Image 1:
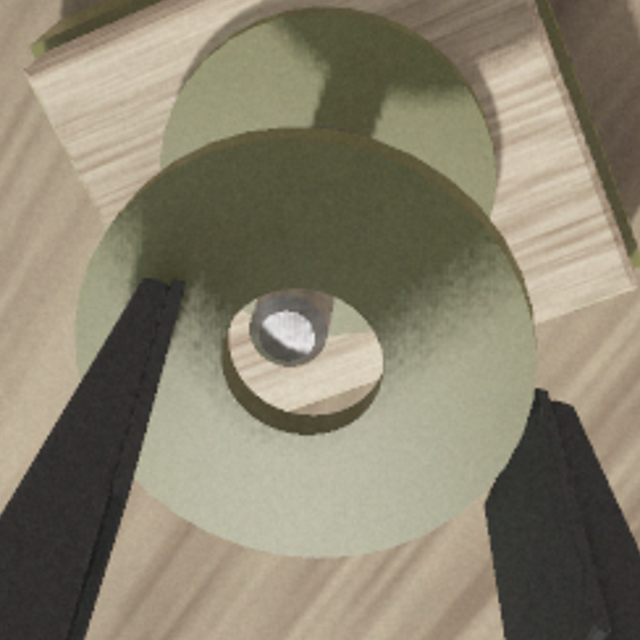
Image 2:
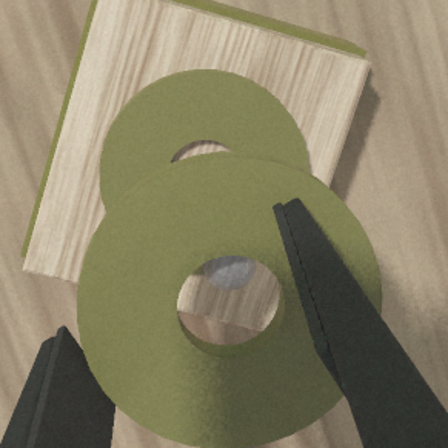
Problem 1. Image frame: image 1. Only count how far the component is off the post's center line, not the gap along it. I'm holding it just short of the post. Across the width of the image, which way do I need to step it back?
To the left.

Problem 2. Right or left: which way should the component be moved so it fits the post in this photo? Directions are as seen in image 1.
left

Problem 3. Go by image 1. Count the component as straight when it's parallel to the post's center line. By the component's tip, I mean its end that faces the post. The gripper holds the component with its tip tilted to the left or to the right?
The tip is tilted to the right.

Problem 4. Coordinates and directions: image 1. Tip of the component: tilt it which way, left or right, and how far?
2° to the left

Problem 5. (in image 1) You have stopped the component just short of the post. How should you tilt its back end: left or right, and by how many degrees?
Right, 2°

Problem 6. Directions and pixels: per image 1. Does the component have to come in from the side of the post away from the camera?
No
